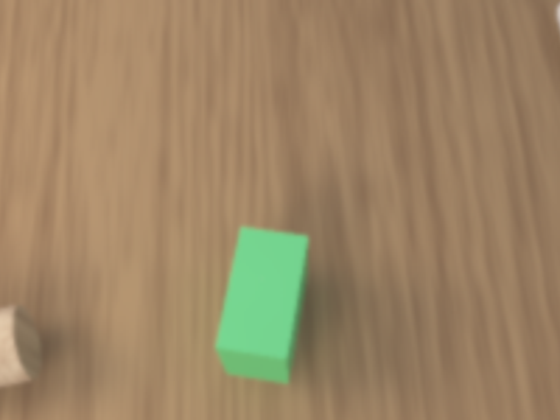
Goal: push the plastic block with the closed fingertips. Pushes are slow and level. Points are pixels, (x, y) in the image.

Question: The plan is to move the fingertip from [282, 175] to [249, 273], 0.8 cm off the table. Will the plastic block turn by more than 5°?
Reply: Yes.
